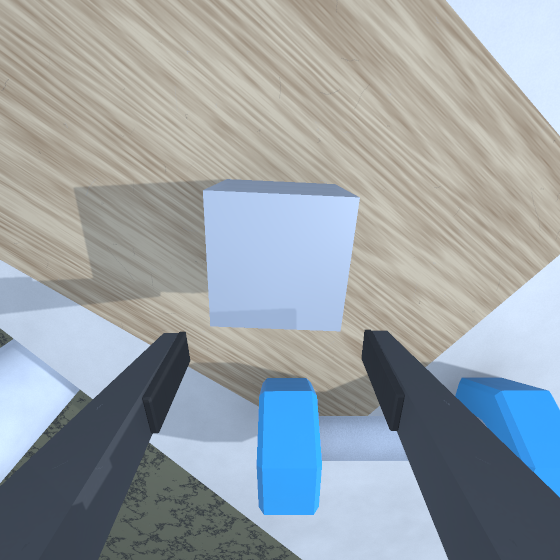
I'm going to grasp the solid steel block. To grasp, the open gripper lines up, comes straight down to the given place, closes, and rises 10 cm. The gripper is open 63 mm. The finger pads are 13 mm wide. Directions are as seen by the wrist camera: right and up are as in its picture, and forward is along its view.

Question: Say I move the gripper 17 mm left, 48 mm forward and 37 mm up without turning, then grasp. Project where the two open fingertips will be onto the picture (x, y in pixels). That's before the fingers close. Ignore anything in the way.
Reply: (184, 255) and (305, 254)

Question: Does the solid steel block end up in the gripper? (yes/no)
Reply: no

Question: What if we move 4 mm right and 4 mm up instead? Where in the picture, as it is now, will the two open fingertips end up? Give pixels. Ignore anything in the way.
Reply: (200, 335) and (374, 333)

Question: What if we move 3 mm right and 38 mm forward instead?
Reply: (219, 328) and (347, 327)
